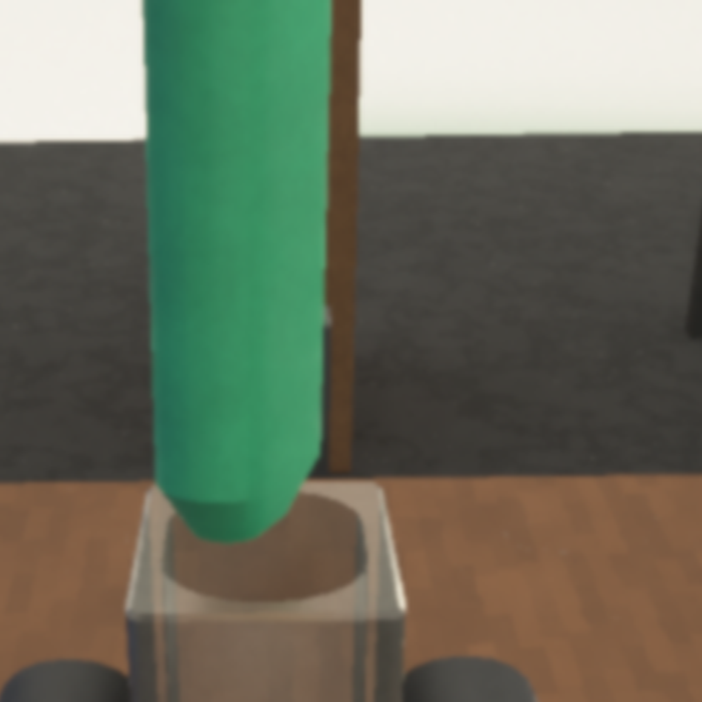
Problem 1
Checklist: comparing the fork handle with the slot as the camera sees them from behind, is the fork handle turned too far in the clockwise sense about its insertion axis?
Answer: Yes

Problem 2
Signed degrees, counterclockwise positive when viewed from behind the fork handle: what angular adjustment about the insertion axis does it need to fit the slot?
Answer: +25

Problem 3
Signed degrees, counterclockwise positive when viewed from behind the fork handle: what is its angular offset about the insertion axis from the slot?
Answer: -25

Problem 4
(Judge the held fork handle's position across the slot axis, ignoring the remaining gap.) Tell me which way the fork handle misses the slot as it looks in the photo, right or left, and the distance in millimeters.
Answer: Left, 1.8 millimeters

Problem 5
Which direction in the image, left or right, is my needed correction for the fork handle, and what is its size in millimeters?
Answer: Right, 1.8 mm

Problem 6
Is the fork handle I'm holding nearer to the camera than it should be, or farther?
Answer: It's nearer than it should be.
